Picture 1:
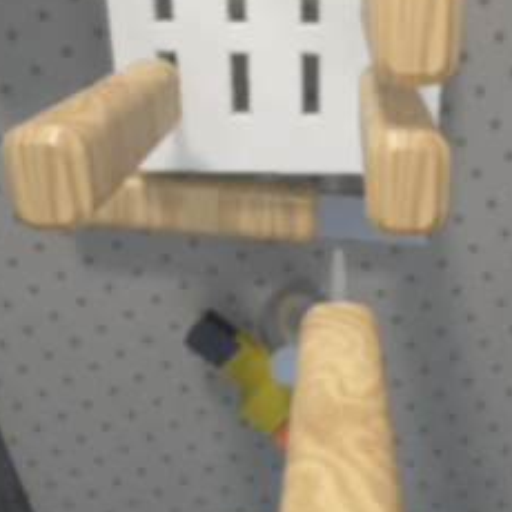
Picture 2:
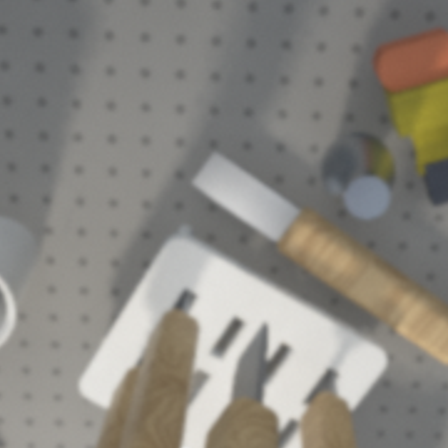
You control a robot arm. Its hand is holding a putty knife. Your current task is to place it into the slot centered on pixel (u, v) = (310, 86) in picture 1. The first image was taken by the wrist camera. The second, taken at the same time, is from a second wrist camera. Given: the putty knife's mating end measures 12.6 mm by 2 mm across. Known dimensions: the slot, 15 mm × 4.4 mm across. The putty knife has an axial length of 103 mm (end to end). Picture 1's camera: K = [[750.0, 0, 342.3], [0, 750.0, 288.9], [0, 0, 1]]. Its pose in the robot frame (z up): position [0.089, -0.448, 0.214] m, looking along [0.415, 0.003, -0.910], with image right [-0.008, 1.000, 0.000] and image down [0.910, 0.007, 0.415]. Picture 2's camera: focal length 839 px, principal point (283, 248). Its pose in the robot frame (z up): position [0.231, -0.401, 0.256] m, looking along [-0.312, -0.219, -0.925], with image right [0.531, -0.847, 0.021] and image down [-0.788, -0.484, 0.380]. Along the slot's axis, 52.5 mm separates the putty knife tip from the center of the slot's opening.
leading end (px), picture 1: (338, 278)
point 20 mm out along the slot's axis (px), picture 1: (306, 101)
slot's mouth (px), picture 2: (227, 338)
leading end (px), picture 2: (253, 340)
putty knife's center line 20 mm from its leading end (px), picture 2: (247, 390)
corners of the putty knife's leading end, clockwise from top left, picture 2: (264, 321), (268, 323), (242, 359), (238, 357)
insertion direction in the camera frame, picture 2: [-0.02, -0.38, 0.92]
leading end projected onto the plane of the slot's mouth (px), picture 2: (255, 254)
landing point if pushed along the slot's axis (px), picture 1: (339, 197)

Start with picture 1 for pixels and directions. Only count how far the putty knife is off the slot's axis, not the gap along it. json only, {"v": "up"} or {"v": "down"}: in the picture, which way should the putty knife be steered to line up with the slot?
{"v": "up"}

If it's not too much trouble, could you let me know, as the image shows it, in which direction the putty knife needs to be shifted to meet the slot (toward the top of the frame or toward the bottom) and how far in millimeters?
Toward the top of the frame, 28 mm

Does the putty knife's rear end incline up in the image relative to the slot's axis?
yes

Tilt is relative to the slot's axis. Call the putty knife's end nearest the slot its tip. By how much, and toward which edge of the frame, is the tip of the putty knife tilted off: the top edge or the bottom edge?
5° toward the bottom edge

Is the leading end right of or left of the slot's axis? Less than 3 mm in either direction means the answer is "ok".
right

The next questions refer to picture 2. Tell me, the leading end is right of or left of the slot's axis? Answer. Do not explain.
right

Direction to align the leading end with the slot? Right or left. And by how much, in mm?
left, 7 mm

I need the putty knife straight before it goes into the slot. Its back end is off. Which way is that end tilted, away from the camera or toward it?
Away from the camera.

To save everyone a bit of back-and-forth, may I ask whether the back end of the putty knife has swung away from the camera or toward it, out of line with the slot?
Away
